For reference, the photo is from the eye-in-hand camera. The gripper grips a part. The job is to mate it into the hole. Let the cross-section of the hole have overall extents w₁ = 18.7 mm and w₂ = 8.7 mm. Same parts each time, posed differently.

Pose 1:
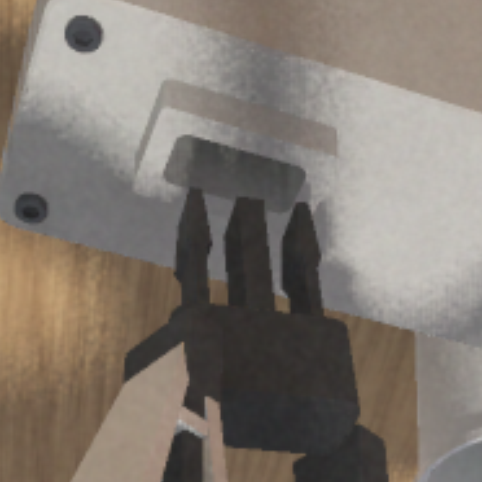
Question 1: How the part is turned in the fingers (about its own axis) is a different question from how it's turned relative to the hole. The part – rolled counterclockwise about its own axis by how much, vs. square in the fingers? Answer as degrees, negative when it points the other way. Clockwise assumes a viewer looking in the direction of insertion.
+31
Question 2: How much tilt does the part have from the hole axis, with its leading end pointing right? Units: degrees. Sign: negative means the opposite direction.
-4
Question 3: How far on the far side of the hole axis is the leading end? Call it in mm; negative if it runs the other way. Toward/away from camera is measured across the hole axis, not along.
-2.7
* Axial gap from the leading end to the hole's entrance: 11.6 mm

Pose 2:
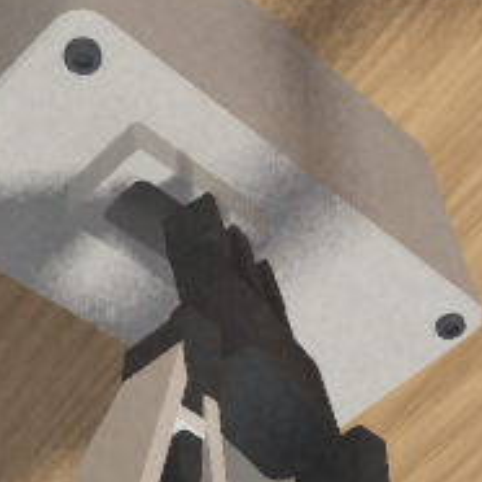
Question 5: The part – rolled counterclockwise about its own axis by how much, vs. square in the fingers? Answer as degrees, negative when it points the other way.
-13
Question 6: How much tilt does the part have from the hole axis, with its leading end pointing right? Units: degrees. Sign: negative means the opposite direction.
-4
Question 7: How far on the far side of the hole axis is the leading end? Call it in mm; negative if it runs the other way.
-4.9
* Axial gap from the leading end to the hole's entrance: 10.0 mm

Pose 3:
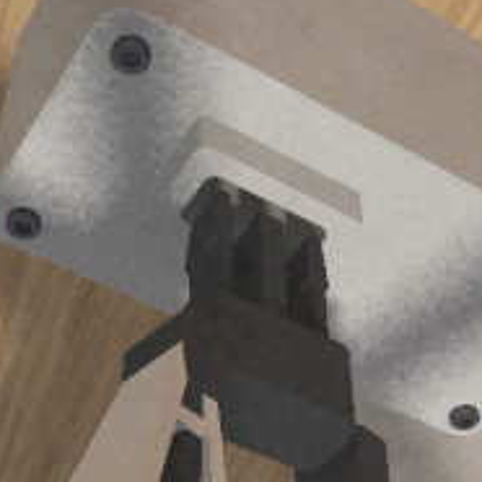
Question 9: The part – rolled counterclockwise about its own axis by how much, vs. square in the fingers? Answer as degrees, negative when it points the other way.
+13
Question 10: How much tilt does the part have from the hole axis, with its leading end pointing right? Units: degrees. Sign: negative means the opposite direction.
0
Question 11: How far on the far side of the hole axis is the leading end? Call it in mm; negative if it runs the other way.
+0.3
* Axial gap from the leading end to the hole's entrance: 1.2 mm

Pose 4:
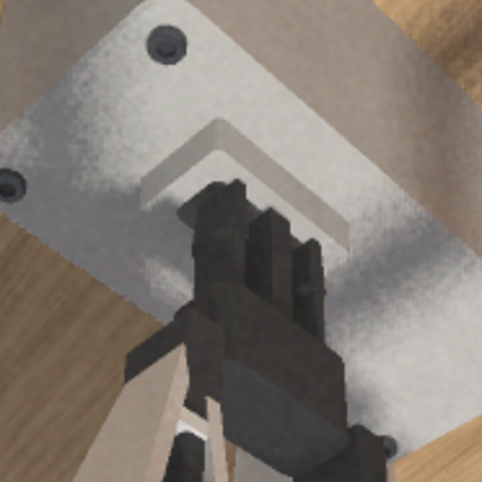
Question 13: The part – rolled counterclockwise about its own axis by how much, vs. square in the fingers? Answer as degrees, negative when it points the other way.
0
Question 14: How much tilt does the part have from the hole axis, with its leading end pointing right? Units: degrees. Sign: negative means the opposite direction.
0
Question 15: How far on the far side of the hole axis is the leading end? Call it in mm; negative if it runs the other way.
-1.5
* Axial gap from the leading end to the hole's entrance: 0.2 mm

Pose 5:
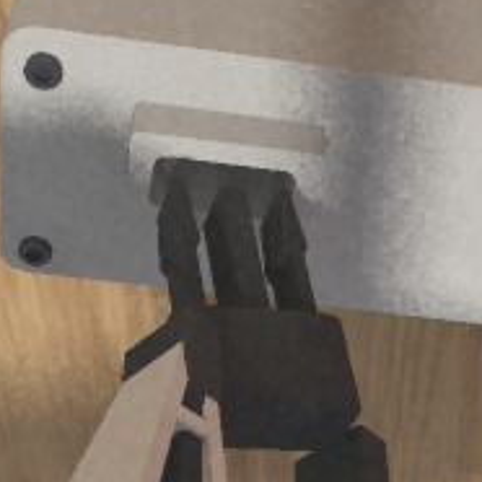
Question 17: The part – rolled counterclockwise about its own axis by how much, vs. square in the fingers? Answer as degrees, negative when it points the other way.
+28
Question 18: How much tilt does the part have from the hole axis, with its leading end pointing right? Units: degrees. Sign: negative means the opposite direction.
-9
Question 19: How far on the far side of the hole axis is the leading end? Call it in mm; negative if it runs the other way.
-2.6
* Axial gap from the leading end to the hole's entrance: 6.2 mm

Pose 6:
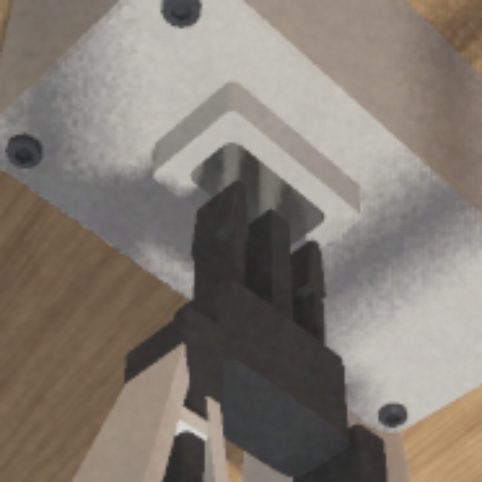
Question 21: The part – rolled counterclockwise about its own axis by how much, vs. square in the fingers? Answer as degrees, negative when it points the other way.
0
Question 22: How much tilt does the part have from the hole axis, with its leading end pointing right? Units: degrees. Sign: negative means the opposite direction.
0
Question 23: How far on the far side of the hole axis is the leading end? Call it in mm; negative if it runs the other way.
0.0
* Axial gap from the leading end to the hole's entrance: 6.3 mm

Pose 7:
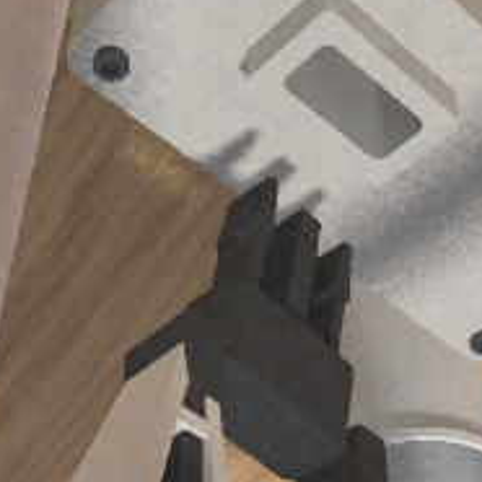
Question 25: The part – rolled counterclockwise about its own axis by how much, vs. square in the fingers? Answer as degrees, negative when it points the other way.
0
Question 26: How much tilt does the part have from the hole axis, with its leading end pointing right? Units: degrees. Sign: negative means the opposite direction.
+8
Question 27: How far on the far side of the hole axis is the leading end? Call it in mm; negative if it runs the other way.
+10.4
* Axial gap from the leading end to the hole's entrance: 11.1 mm

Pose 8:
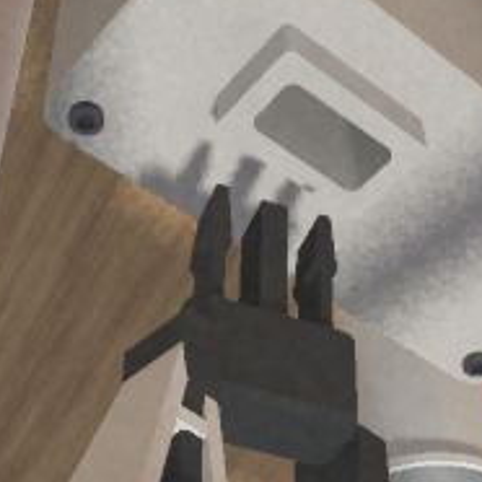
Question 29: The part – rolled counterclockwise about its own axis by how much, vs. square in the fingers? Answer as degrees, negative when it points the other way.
+24
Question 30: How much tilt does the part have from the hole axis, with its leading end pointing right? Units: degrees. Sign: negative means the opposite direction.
+3
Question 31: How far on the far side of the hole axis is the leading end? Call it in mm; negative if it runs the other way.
+4.0
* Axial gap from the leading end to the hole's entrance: 10.7 mm
